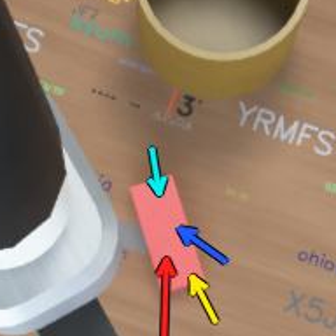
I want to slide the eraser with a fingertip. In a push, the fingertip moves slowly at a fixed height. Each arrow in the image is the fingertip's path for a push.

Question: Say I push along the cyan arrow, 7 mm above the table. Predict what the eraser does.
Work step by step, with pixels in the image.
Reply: The push goes from (152, 149) to (159, 193).
In the image, it goes mostly down.
The center of mass is at (166, 234).
The push's line passes through the center of mass.
Pushing down, through the center of mass, slides it with almost no turn.
Answer: It slides along with almost no turn.
